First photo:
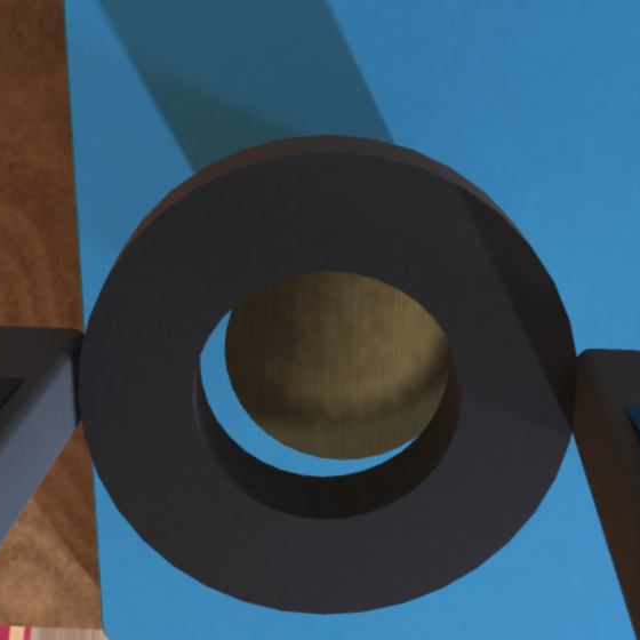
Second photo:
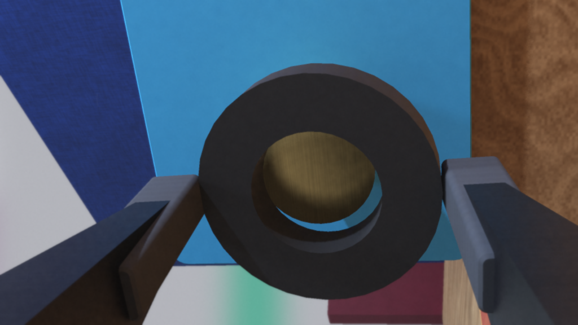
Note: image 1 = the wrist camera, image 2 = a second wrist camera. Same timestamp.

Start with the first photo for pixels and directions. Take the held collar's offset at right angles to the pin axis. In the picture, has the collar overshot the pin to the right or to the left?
It has overshot to the left.
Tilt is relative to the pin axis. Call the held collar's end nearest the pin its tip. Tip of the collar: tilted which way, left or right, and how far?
3° to the left
